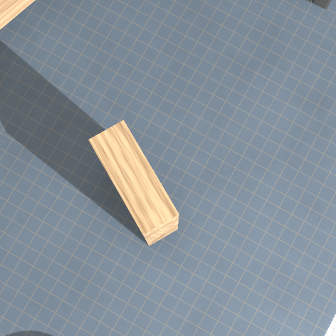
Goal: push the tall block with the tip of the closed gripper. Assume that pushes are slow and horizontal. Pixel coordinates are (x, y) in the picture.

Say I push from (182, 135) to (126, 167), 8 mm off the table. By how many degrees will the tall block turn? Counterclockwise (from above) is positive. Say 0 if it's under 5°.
28
